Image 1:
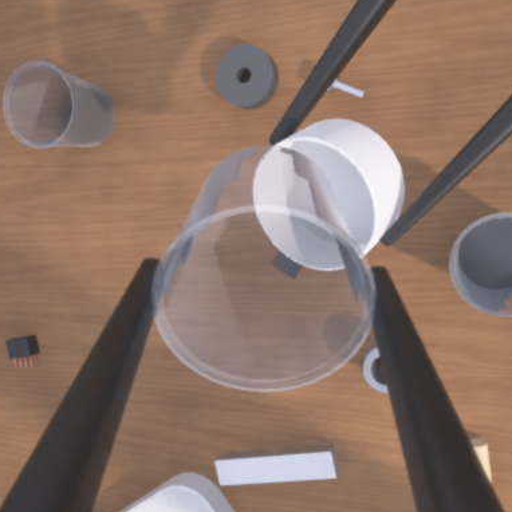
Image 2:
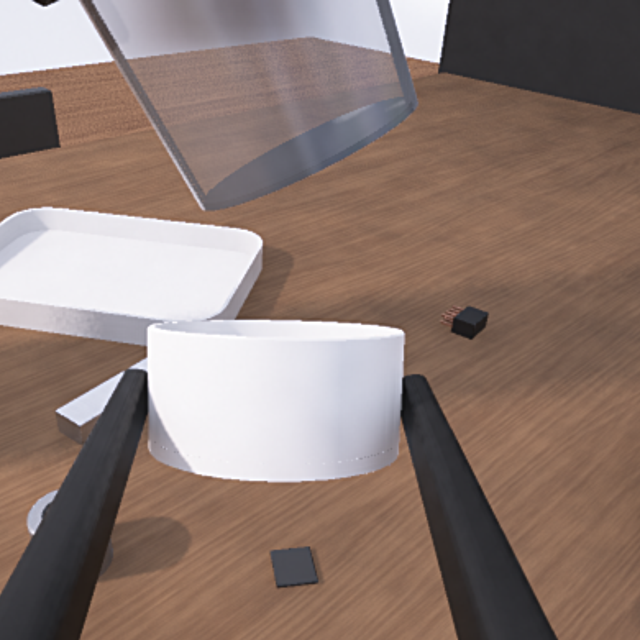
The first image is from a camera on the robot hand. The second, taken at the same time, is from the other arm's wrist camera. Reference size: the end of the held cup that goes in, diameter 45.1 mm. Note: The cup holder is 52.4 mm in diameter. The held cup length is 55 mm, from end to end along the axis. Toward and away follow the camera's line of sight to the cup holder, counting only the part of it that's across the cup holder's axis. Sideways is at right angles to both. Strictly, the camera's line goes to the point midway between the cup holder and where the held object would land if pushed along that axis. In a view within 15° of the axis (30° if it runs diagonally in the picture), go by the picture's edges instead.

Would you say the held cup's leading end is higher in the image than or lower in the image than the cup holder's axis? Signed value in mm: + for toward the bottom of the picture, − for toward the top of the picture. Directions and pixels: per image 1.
-8
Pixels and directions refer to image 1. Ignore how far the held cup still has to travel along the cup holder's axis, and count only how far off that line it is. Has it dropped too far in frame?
No
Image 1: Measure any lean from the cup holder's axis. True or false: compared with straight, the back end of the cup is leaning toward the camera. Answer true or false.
true
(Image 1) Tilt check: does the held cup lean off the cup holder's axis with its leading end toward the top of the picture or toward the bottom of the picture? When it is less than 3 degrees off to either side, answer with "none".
up
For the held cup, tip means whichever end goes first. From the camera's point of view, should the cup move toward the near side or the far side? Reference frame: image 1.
Toward the far side.
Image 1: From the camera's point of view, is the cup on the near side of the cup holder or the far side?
The near side.
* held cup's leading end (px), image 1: [267, 211]
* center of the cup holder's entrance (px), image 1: [311, 207]
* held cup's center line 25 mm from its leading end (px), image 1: [265, 248]
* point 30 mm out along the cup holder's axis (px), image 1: [269, 239]
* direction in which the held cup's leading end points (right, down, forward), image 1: [0.02, -0.51, 0.86]
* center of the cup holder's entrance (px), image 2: [276, 327]
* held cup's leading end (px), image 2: [305, 154]
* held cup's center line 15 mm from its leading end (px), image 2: [271, 76]
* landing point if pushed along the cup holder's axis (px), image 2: [300, 332]
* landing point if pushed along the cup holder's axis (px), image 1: [316, 177]
